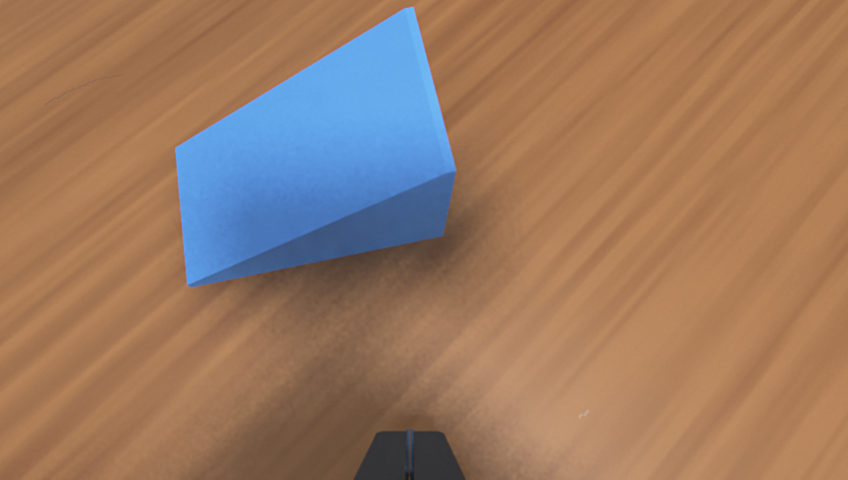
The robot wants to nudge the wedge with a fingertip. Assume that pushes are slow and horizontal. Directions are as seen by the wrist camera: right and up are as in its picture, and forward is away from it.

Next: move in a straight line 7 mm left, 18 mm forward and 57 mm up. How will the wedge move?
It slides, and turns counterclockwise by about 5° (seen from above).
